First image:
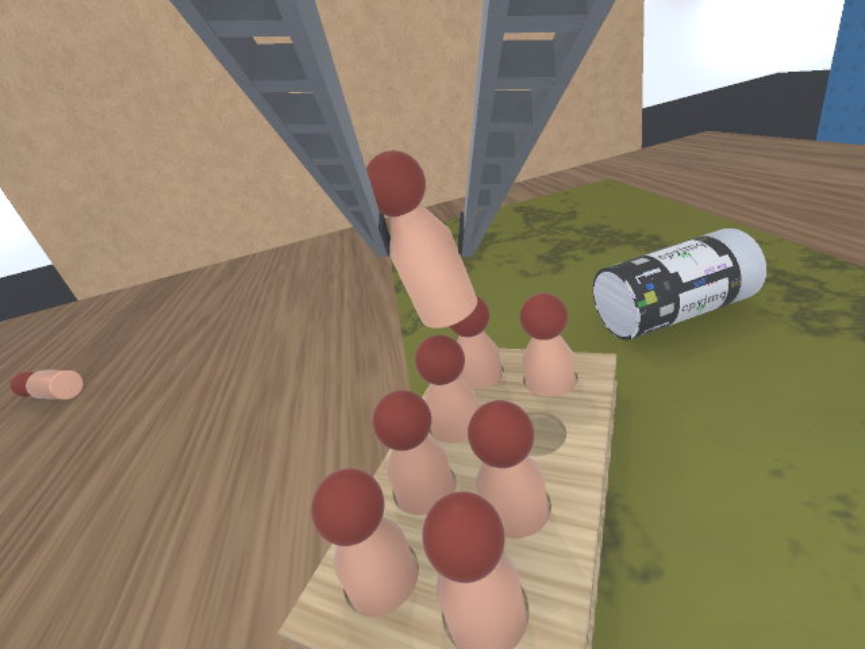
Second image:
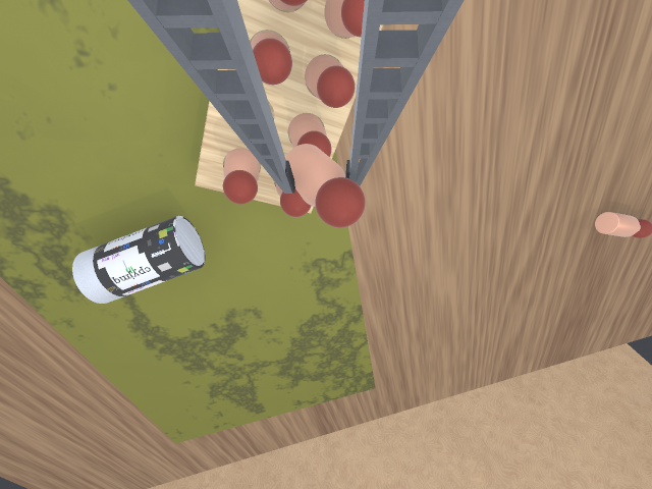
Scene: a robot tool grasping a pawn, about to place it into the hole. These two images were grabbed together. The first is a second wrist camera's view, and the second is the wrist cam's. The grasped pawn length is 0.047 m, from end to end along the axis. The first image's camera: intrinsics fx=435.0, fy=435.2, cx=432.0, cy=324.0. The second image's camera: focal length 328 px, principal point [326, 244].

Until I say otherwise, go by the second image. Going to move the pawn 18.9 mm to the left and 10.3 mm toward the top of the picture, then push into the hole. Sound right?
No. Swing the pawn's back end 9° to the left and 3° toward the bottom of the picture, pivoting on its leading end. Then make that move, and slide it straight in.
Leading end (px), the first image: [449, 310]
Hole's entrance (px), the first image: [534, 432]
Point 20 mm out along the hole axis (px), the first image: [528, 382]
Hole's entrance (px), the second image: [254, 115]
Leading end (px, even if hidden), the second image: [304, 165]
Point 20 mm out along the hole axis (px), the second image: [254, 126]
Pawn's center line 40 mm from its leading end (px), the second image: [341, 203]
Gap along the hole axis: 42.4 mm
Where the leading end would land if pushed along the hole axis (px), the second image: [294, 134]
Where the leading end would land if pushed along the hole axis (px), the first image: [473, 418]
